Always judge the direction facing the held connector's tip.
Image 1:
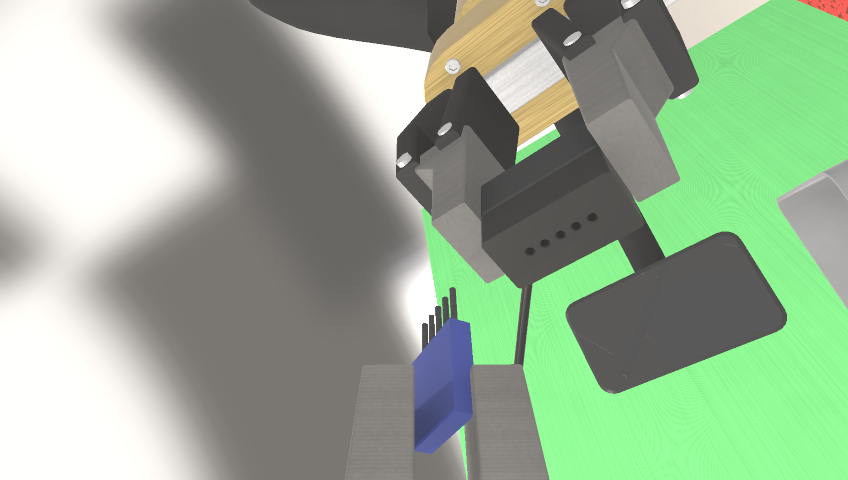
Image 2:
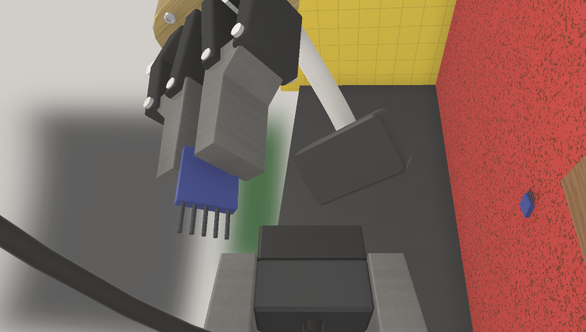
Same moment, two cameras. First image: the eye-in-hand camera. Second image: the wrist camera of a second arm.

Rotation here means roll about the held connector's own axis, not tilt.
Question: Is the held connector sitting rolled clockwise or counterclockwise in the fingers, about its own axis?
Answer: Counterclockwise

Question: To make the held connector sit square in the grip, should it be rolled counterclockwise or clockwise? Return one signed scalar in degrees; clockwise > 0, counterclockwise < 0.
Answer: 24
